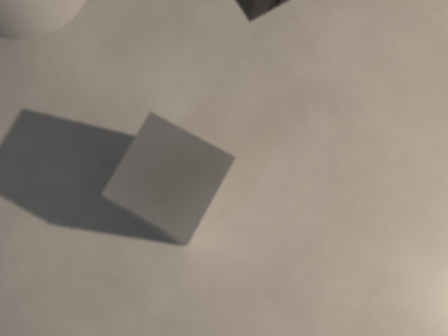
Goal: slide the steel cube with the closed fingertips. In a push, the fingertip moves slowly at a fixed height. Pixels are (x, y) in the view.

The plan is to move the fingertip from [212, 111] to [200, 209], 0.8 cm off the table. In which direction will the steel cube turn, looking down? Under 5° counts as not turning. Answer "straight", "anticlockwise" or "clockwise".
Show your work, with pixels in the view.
In the view, it goes mostly down.
The center of mass is at [168, 184]. Projected to the push's height, it's at [168, 189].
The push's line passes right of the center of mass.
Pushing down, right of the center of mass, turns it clockwise.
Answer: clockwise
